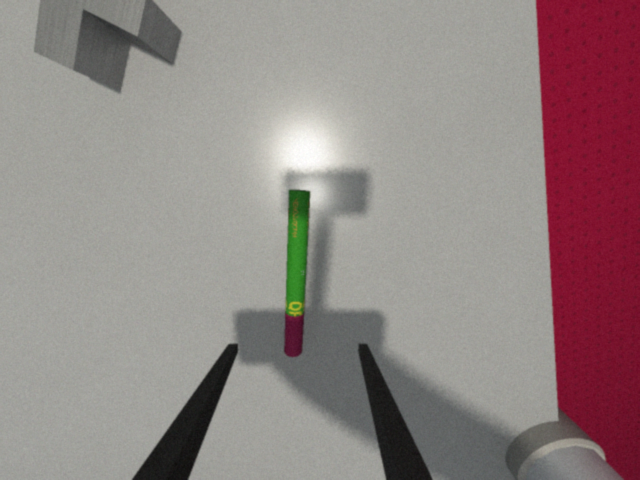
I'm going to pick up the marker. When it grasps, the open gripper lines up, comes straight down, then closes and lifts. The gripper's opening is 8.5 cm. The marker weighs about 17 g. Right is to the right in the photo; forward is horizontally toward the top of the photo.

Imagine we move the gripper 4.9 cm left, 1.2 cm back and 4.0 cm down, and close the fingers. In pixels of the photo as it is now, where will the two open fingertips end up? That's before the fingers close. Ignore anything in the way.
[196, 326] and [294, 327]

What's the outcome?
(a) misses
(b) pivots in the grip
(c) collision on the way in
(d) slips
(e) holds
c

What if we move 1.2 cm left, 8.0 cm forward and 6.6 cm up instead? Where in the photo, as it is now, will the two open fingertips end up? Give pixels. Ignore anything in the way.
[120, 286] and [368, 288]

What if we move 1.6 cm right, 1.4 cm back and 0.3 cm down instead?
[263, 360] and [378, 360]

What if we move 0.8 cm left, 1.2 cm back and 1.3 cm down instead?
[234, 348] and [344, 348]

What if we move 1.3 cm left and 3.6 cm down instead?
[236, 317] and [336, 317]

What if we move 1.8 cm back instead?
[240, 367] and [357, 367]
